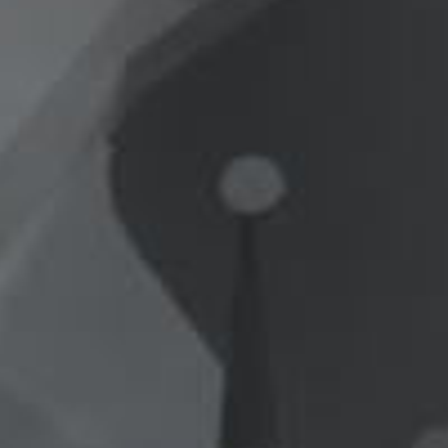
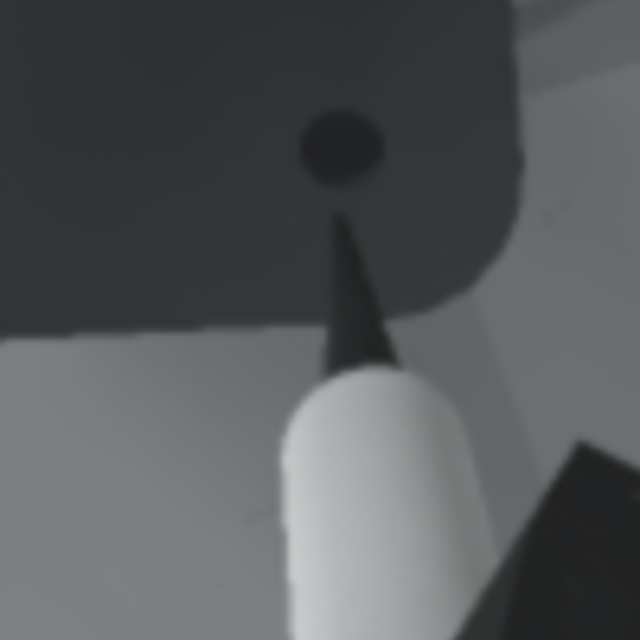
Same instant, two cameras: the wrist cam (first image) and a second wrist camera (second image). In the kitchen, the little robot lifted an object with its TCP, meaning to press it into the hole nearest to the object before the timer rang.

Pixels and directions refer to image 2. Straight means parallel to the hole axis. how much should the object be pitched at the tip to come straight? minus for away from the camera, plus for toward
+11°
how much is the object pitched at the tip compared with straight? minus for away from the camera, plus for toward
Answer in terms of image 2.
-11°
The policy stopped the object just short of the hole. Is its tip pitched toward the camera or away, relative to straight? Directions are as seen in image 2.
Its tip is pitched away from the camera.
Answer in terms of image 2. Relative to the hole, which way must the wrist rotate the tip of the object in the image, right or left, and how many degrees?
Right, 4 degrees
